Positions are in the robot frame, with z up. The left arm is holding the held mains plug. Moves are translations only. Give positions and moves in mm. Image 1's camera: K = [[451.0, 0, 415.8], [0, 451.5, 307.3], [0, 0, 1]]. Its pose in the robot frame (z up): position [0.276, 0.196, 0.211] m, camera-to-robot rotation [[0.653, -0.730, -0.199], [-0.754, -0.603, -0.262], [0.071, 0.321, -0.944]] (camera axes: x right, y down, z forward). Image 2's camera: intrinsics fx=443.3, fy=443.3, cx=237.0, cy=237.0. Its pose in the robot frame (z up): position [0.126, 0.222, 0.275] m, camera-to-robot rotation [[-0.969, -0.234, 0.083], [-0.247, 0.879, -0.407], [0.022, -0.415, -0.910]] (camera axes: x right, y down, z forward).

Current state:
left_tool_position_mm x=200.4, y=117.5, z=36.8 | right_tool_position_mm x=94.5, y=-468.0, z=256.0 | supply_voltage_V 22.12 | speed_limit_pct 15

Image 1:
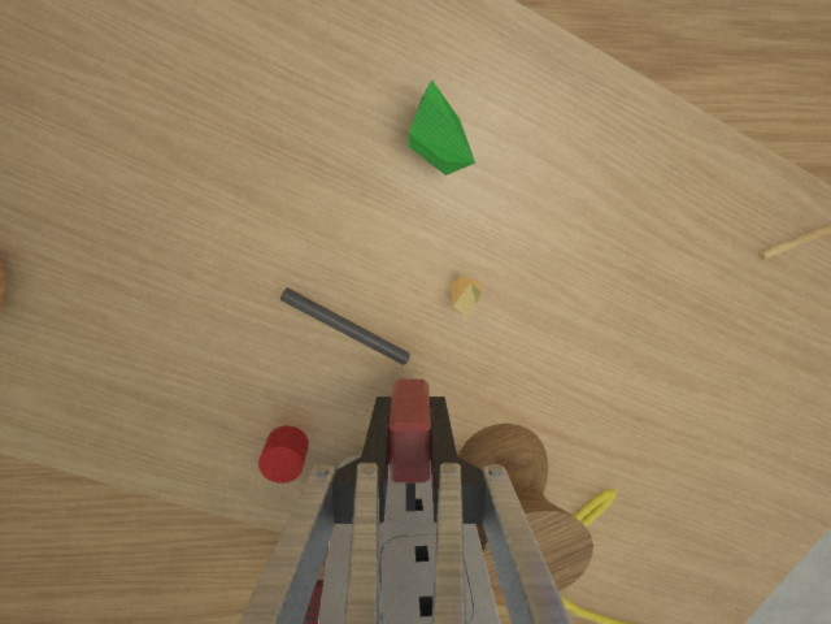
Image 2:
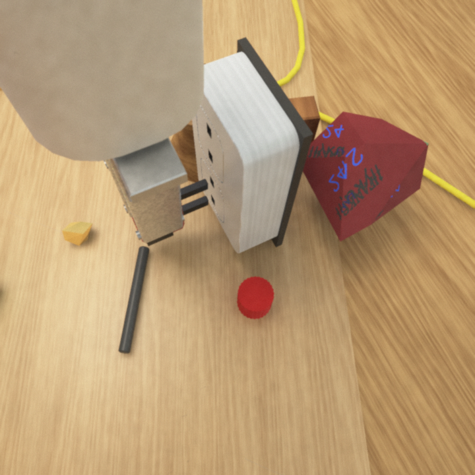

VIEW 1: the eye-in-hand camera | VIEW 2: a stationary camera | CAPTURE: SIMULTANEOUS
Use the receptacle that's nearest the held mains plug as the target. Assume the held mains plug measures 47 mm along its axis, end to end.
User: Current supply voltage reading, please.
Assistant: 22.12 V
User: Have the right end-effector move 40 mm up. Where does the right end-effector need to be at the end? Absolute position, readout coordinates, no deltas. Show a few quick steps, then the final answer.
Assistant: Now at x=94.5, y=-468.0, z=256.0
Move by x=0.0, y=0.0, z=40.0
x: 94.5 + 0.0 = 94.5
y: -468.0 + 0.0 = -468.0
z: 256.0 + 40.0 = 296.0
So: x=94.5, y=-468.0, z=296.0
